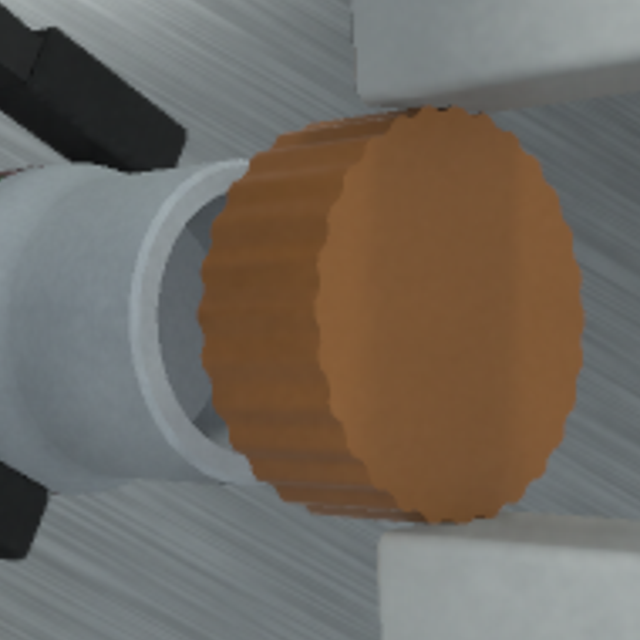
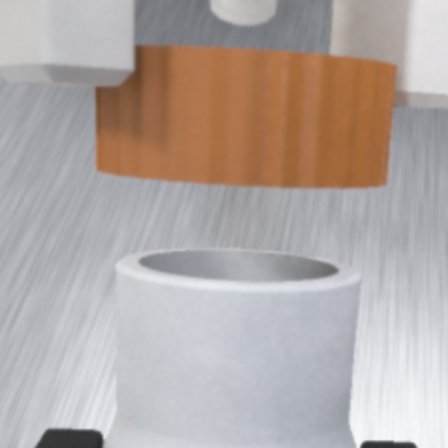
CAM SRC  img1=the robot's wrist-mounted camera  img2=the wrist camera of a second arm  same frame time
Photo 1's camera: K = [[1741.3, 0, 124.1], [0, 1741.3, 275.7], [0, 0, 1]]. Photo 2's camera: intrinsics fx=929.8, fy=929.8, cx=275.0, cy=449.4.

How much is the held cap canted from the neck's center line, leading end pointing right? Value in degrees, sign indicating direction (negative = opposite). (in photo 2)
0
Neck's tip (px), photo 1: (257, 321)
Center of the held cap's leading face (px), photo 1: (342, 318)
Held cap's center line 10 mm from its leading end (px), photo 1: (424, 315)
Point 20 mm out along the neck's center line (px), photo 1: (412, 315)
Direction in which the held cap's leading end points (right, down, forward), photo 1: [-0.65, 0.05, 0.76]
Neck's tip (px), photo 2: (239, 264)
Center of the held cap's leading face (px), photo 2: (242, 176)
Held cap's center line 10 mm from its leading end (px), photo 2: (245, 93)
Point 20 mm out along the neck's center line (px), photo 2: (245, 105)
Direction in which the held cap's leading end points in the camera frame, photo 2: [-0.05, 0.94, 0.34]
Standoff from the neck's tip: 11.4 mm
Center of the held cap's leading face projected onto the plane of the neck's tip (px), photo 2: (239, 264)
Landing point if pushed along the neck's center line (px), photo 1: (257, 321)
